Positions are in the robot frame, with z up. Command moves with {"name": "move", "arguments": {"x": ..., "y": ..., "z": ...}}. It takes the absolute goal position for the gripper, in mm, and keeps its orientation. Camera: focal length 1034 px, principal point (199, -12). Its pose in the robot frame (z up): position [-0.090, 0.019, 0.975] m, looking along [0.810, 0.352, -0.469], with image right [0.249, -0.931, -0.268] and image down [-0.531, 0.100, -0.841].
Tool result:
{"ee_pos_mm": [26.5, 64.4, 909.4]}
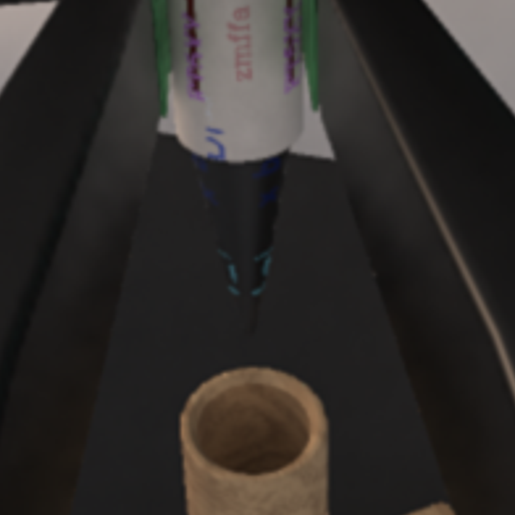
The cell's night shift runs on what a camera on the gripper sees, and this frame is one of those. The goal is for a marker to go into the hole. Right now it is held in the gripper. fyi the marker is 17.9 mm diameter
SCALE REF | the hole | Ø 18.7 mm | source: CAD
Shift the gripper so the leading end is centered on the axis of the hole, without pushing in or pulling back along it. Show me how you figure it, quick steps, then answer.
Now at [26.5, 64.4, 909.4]
Move by [0.2, 0.1, 0.0]
x: 26.5 + 0.2 = 26.7
y: 64.4 + 0.1 = 64.5
z: 909.4 + 0.0 = 909.4
Answer: {"name": "move", "arguments": {"x": 26.7, "y": 64.5, "z": 909.4}}
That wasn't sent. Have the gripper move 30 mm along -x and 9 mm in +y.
{"name": "move", "arguments": {"x": -3.5, "y": 73.4, "z": 909.4}}
